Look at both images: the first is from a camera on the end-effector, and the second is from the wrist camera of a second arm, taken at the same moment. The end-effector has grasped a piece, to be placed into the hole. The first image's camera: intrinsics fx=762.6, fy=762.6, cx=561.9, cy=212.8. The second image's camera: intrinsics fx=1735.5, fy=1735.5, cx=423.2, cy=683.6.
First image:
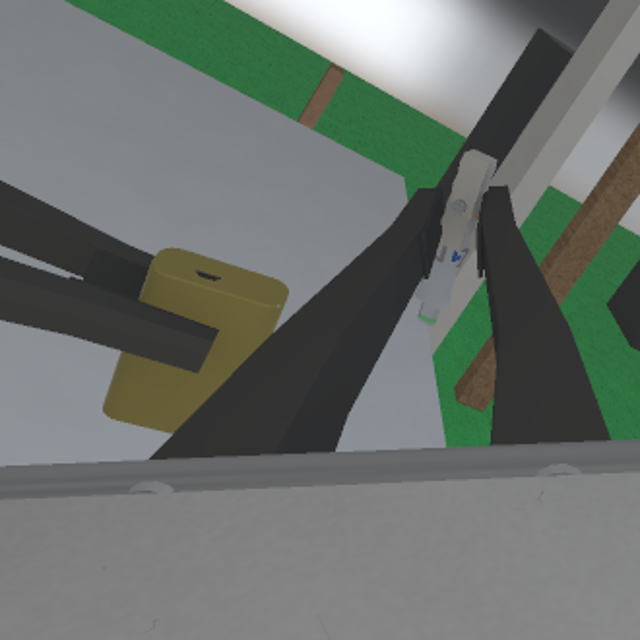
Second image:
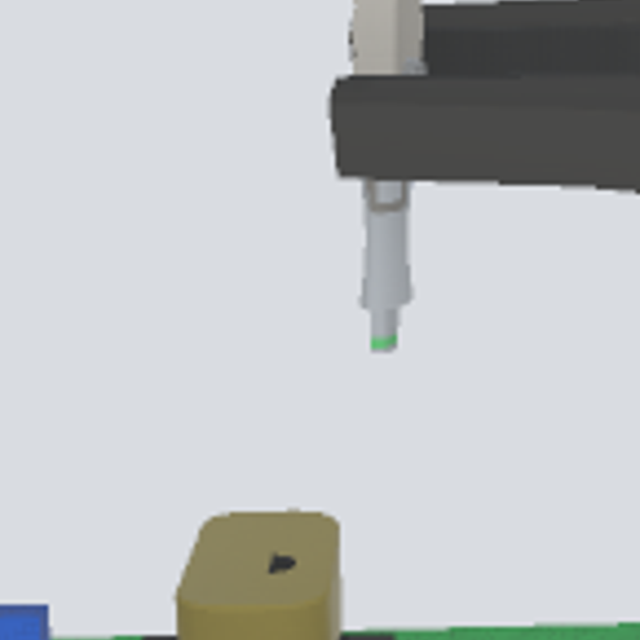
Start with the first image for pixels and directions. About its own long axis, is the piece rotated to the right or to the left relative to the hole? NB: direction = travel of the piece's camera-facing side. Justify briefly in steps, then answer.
Across its tip, its midline runs from (416, 317) to (433, 326)
Matched to the hole, that would run from (415, 319) to (434, 324)
So it's rolled about 29° to the left
Answer: Left

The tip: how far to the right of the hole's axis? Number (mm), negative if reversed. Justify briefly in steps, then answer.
Tip at (424, 322), hole at (207, 276)
Gap along the axis ≈ 10.7 mm
Pushed straight in, it lands at (407, 358)
Its miss has a component of 216.7 px to the right
Scale that way ≈ 4.36 px/mm
Offset = 216.7 / 4.36 = 49.7 mm
Answer: +49.7

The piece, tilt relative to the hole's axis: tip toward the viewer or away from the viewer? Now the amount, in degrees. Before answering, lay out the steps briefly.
Tip at (424, 322)
30 mm back along its center line: (462, 210)
If it were straight, that would be at (475, 212)
The difference has a component of 1.4 px toward the viewer
At about 1.51 px/mm, that's 1.4 / 1.51 = 0.9 mm
Its tail end leans asin(0.9 / 30) = 2° that way, so its tip points away from the viewer
Answer: 2 degrees away

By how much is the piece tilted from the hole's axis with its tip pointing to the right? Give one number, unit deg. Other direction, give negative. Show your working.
Tip at (424, 322)
30 mm back along its center line: (462, 210)
If it were straight, that would be at (475, 212)
The difference has a component of 12.9 px to the left
At about 4.41 px/mm, that's 12.9 / 4.41 = 2.9 mm
Its tail end leans asin(2.9 / 30) = 6° that way, so its tip points to the right
Answer: +6
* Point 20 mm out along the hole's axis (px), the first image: (234, 201)
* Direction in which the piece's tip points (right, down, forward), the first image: [-0.34, 0.88, 0.32]
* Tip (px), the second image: (386, 350)
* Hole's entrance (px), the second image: (282, 563)
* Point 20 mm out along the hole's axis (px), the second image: (273, 354)
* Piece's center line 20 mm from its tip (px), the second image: (387, 179)
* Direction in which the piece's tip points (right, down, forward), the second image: [-0.02, 0.89, 0.46]
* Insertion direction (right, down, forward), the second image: [0.01, 0.93, 0.37]
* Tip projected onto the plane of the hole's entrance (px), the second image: (387, 438)
